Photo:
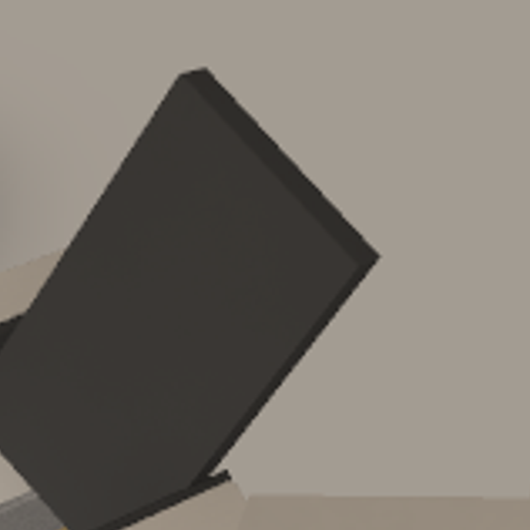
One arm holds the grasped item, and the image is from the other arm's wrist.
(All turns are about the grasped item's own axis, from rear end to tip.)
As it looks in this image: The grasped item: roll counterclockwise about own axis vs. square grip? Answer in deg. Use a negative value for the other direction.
15
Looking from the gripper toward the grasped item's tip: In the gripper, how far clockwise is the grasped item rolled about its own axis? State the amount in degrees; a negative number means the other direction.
15
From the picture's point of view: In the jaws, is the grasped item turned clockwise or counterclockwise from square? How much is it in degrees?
Counterclockwise, 15 deg
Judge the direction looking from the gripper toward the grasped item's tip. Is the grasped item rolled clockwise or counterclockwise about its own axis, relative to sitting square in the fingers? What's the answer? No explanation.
Clockwise
